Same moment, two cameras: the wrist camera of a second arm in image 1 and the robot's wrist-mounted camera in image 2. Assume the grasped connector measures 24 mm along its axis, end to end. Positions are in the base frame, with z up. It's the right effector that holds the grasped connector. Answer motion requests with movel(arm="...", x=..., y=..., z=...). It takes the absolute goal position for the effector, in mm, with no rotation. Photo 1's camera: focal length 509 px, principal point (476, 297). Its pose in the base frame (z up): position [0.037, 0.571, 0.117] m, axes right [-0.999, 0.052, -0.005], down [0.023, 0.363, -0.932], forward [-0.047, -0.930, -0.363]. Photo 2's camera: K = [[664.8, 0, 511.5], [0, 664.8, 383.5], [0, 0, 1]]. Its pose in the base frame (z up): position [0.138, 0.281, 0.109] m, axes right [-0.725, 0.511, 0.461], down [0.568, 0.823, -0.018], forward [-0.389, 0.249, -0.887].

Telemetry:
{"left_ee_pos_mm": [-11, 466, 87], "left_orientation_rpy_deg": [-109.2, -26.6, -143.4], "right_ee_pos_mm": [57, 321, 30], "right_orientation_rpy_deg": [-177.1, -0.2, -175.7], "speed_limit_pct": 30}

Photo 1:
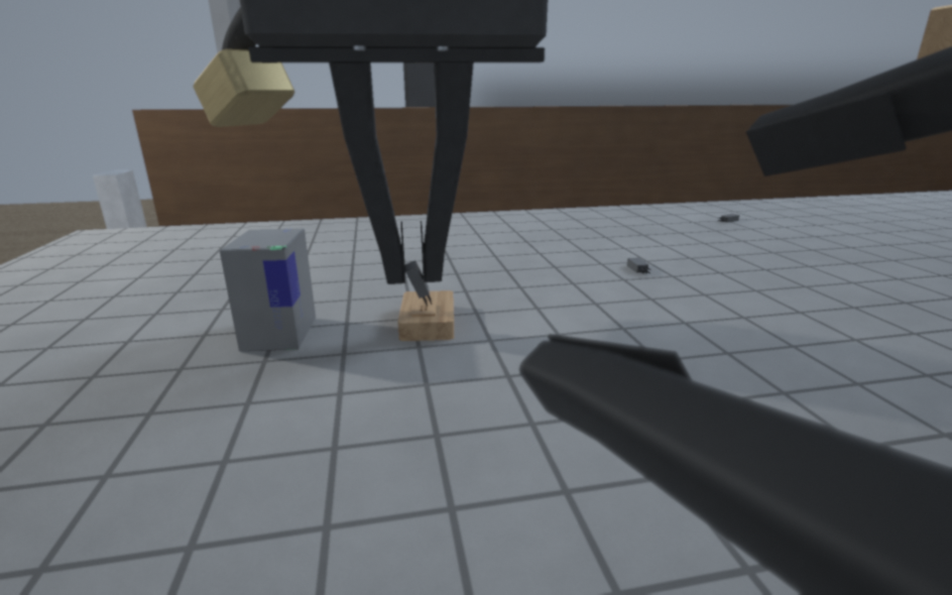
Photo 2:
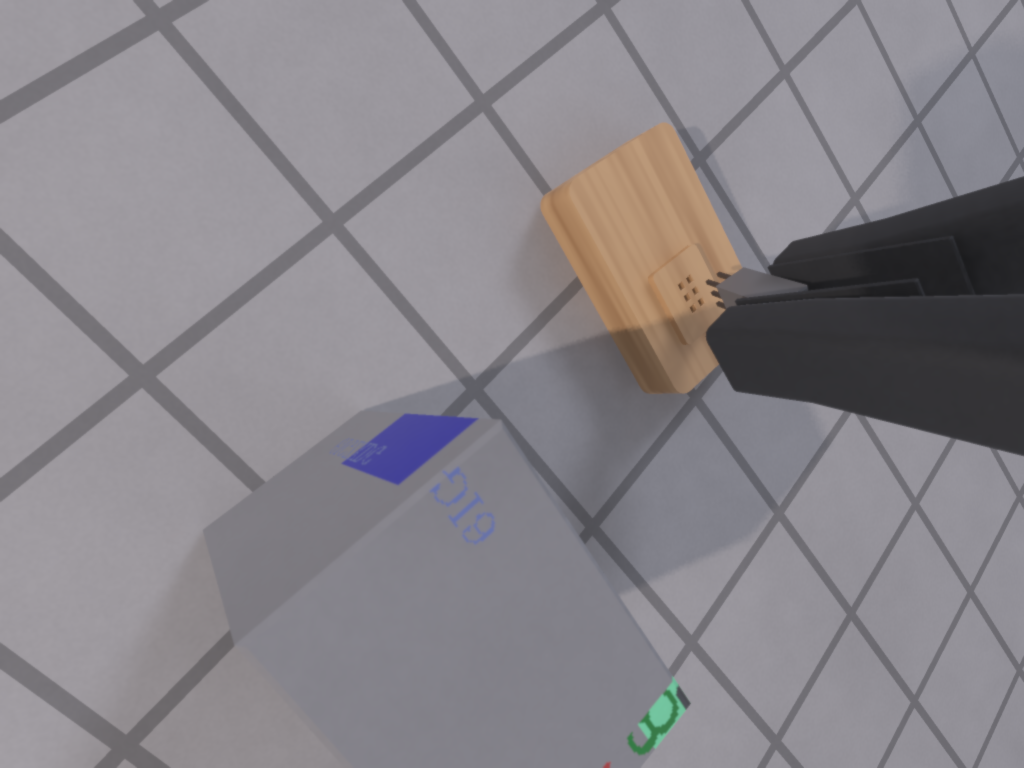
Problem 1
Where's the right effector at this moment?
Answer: [57, 321, 30]

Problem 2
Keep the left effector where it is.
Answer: movel(arm="left", x=-11, y=466, z=87)

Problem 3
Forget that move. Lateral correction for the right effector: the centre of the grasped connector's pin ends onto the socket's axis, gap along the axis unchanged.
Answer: movel(arm="right", x=60, y=320, z=30)
